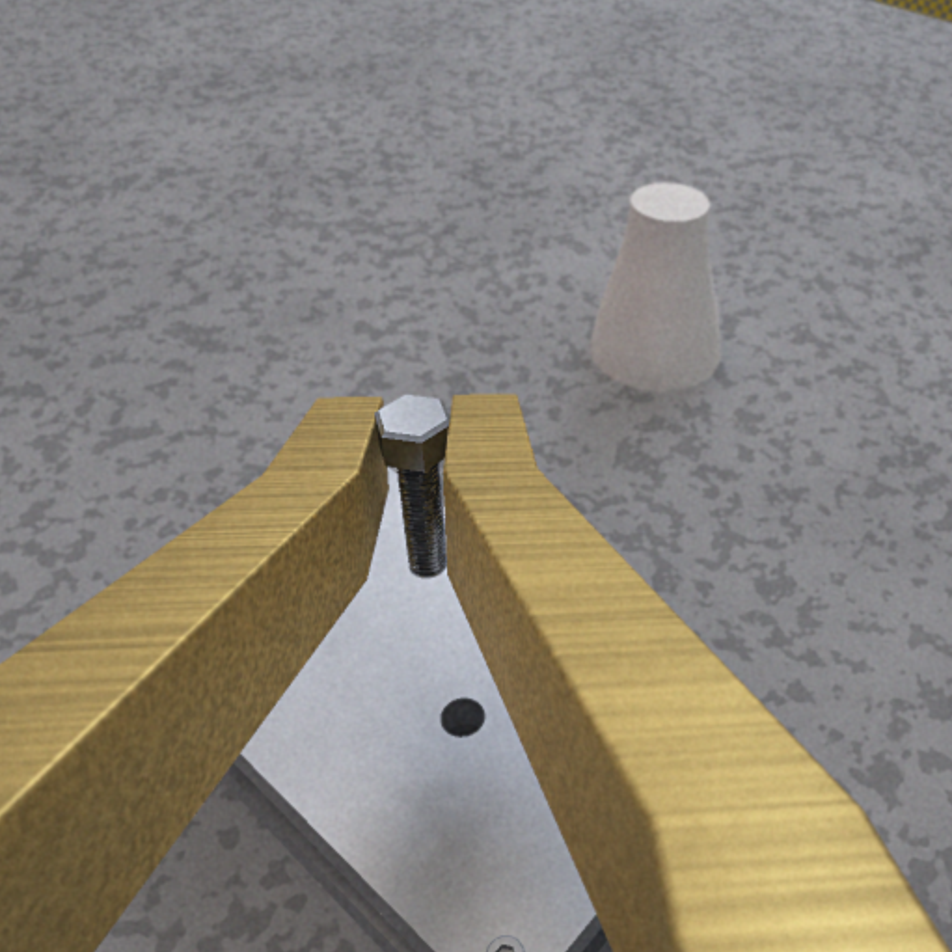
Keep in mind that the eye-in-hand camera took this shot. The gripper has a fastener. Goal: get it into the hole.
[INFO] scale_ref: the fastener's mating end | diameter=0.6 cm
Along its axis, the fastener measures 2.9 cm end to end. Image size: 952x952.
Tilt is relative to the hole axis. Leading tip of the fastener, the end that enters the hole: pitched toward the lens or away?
Toward the lens

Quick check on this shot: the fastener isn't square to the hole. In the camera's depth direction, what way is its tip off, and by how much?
Toward the camera, 3°

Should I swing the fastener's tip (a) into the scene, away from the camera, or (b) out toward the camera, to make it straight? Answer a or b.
a

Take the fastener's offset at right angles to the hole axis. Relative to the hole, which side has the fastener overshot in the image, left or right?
Left

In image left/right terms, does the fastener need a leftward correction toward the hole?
No

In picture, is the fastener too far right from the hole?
No

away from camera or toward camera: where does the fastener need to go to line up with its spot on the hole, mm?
toward camera, 6 mm

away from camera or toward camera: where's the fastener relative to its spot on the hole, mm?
away from camera, 6 mm
